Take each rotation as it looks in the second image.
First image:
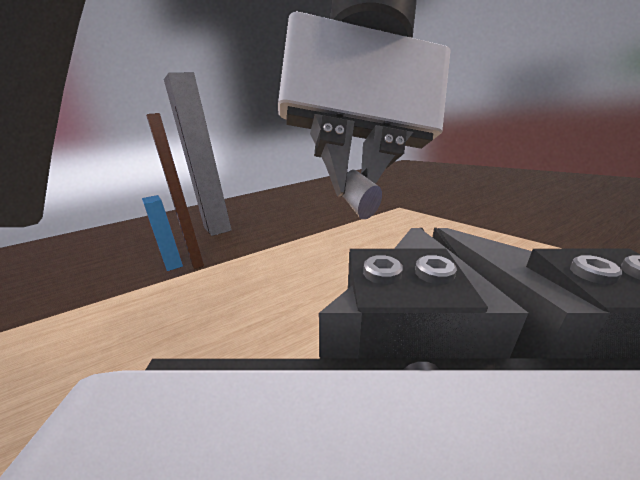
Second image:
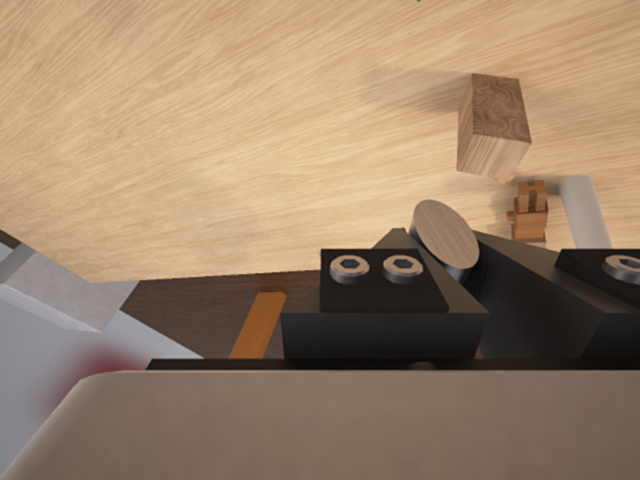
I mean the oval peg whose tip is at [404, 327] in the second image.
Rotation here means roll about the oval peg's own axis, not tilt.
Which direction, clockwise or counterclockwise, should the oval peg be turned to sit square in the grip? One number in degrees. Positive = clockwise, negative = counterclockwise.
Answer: 14
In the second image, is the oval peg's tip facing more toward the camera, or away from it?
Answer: Away
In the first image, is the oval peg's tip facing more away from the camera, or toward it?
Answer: Toward
